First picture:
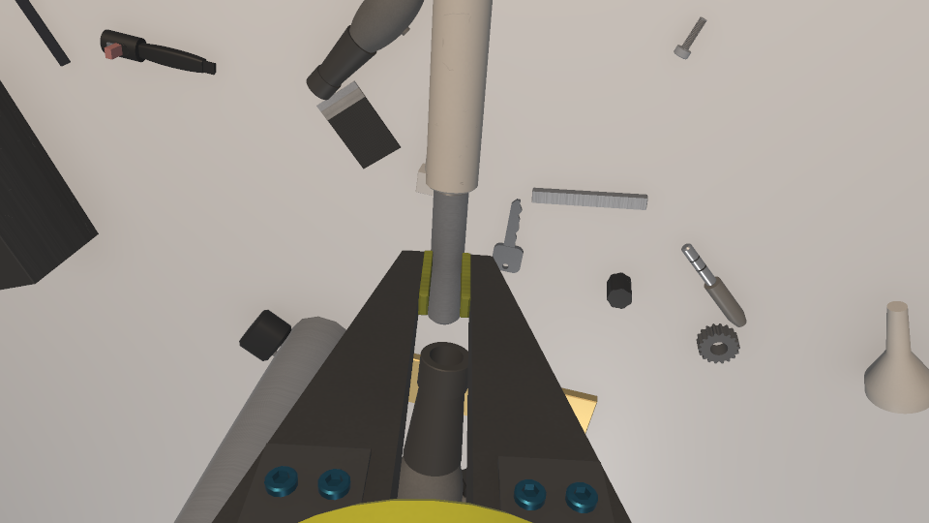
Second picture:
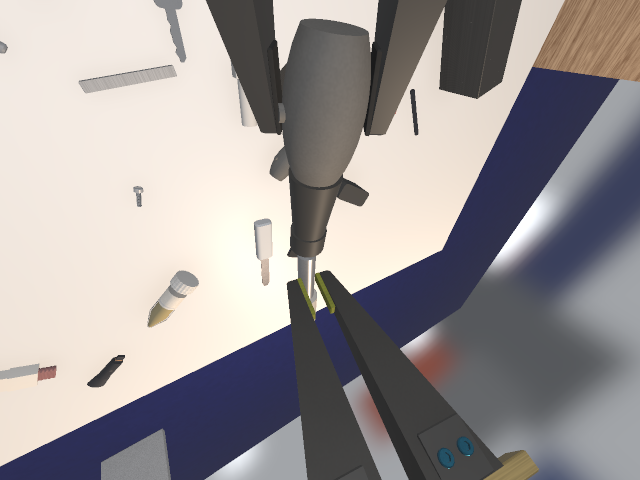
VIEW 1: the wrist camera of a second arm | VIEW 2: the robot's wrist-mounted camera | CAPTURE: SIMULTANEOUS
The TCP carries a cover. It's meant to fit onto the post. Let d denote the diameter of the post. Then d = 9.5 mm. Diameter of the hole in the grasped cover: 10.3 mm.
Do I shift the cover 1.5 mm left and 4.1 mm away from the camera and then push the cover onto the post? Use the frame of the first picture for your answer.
Not yet. Swing the cover's back end 4° right, pivoting on its leading end. Then make that move, and slide it straight on.
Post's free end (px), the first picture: [443, 318]
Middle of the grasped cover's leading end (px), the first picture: [446, 355]
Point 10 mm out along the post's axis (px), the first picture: [442, 346]
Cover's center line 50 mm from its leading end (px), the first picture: [428, 481]
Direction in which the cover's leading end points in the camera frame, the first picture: [0.13, -0.90, -0.43]
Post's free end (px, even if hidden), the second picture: [306, 251]
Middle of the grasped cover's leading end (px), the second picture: [306, 244]
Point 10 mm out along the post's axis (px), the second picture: [307, 238]
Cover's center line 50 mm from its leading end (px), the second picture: [320, 141]
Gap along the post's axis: 10.5 mm
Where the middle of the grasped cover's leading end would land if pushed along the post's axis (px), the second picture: [306, 258]
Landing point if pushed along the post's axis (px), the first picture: [448, 326]
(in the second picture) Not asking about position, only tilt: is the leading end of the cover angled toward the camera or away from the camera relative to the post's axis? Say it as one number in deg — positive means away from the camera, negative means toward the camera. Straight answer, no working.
0
